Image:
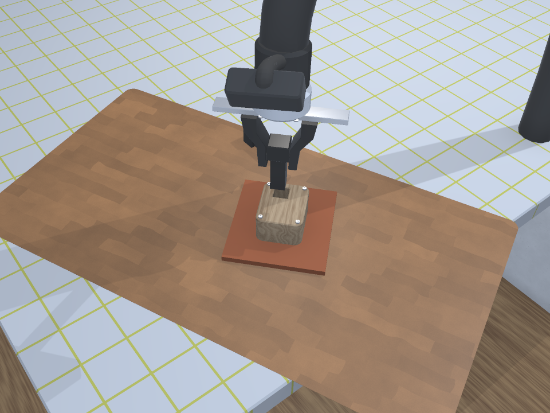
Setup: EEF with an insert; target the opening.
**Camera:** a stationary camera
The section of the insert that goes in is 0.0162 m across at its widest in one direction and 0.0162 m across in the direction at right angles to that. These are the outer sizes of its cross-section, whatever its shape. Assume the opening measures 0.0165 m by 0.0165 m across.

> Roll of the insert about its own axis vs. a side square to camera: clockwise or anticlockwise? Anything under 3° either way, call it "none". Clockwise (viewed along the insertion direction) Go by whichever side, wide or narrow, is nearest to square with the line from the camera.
Clockwise
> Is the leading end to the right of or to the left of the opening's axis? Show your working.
Leading end at [278, 184], opening at [281, 192]
Gap along the axis ≈ 10.8 mm
Pushed straight in, it lands at [278, 191]
Its miss has a component of 3.1 px to the left
Scale that way ≈ 0.91 px/mm
Offset = 3.1 / 0.91 = 3.4 mm
Answer: Left
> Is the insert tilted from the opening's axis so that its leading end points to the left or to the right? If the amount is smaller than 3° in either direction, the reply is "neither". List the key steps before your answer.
Leading end at [278, 184]
50 mm back along its center line: [279, 149]
If it were straight, that would be at [279, 149]
The difference has a component of 0.0 px to the right
At about 0.97 px/mm, that's 0.0 / 0.97 = 0.0 mm
Its back end leans asin(0.0 / 50) = 0° that way
Answer: neither
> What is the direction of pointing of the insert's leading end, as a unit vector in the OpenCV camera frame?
[-0.01, 0.70, 0.71]
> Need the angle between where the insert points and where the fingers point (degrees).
4°
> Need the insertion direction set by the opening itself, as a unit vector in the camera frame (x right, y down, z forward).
[-0.01, 0.70, 0.71]
